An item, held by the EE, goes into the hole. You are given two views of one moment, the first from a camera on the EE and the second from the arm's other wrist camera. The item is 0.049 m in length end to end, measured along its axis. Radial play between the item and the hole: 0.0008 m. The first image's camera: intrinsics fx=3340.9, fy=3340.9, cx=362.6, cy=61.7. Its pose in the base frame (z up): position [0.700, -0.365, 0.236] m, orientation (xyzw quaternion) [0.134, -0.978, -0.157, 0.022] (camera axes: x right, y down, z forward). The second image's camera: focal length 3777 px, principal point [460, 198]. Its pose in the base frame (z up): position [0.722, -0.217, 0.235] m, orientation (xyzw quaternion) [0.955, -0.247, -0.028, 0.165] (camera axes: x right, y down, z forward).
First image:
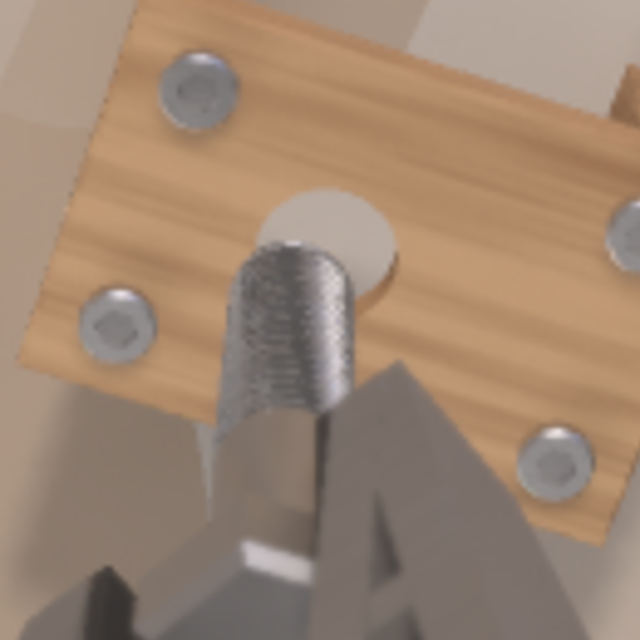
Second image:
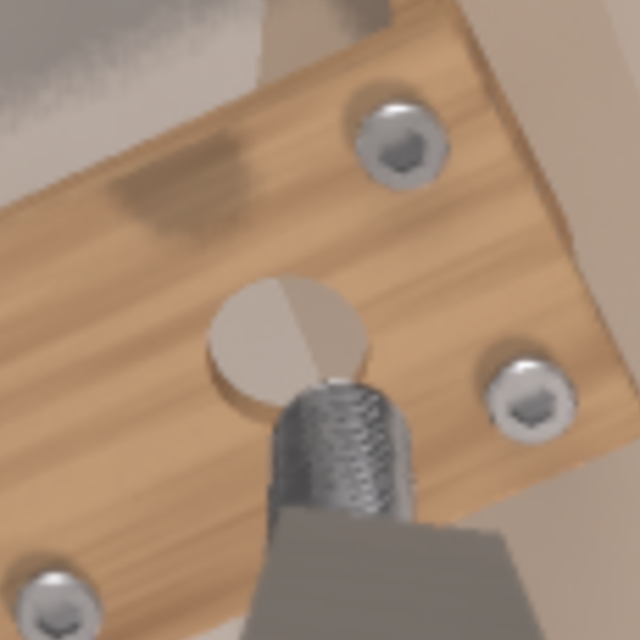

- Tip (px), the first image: [292, 296]
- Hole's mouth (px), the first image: [326, 257]
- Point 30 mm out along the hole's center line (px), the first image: [321, 448]
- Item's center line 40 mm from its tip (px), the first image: [277, 594]
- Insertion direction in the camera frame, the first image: [0.00, -0.31, 0.95]
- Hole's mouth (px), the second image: [287, 352]
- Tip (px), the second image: [341, 443]
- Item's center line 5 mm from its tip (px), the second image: [341, 479]
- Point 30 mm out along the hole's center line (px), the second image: [279, 570]
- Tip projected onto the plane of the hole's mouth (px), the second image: [341, 357]
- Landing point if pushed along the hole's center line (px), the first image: [295, 223]
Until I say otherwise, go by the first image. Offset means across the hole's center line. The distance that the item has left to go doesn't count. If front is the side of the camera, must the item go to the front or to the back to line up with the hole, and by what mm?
To the back, 2 mm.
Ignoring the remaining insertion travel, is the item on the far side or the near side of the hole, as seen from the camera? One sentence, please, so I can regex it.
It is on the near side.
